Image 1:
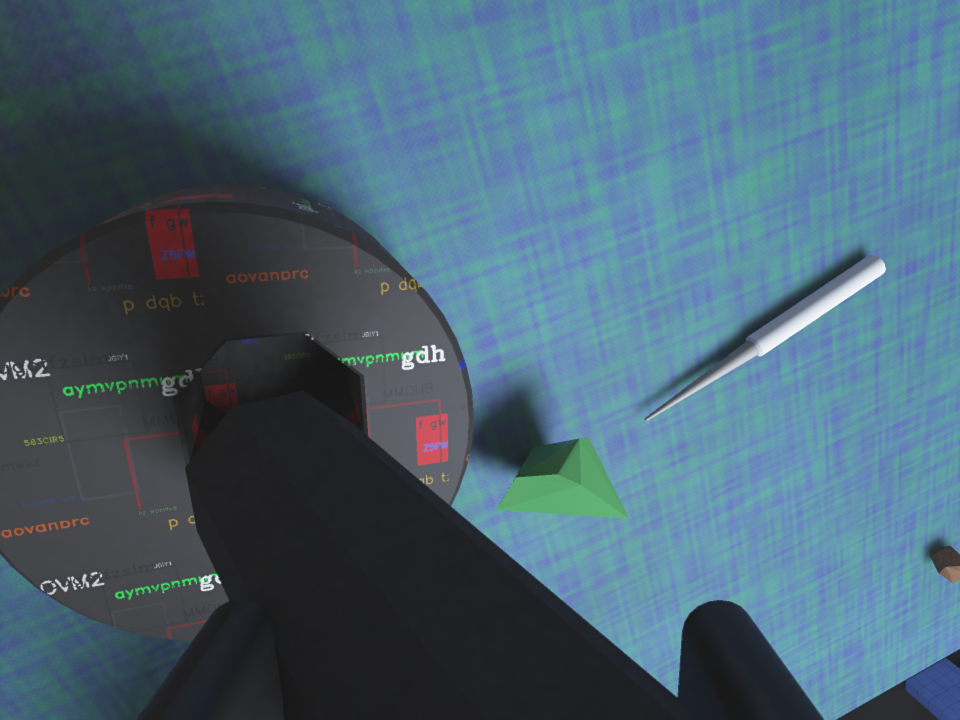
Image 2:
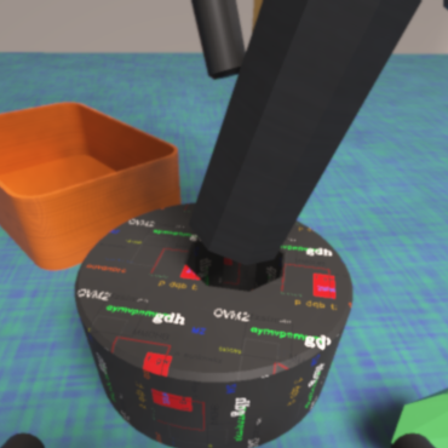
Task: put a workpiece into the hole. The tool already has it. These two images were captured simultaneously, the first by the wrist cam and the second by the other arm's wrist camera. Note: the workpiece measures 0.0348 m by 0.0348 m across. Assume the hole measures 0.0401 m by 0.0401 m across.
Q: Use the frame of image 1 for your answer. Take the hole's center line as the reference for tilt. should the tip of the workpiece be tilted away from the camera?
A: no
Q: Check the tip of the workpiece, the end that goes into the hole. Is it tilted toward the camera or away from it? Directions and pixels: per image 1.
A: Away from it
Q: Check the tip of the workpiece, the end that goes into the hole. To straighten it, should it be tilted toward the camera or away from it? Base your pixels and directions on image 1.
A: Toward the camera
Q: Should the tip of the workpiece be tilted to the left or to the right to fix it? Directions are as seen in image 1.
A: The tip should be tilted to the right.
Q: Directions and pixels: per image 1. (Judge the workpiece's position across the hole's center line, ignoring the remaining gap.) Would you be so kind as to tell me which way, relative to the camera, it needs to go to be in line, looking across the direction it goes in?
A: Toward the camera
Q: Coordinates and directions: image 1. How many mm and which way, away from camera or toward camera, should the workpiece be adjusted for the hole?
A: 5.3 mm toward the camera.
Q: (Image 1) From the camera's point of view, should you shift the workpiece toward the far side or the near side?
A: The near side
